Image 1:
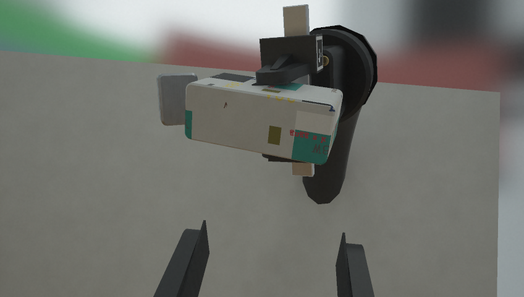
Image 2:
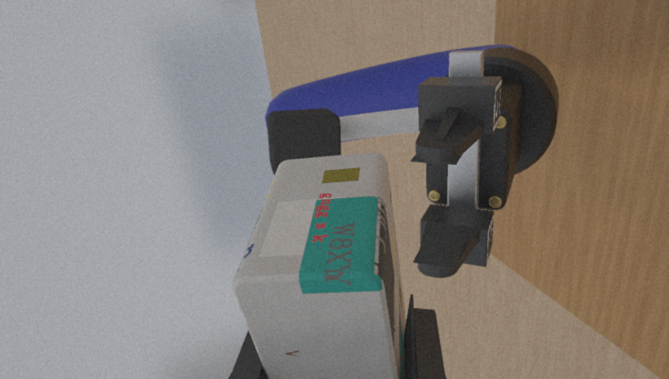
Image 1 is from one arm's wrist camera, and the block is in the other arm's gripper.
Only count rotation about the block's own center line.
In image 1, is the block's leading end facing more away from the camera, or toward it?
toward

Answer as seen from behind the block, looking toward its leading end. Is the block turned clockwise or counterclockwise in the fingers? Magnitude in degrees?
counterclockwise, 10.3°
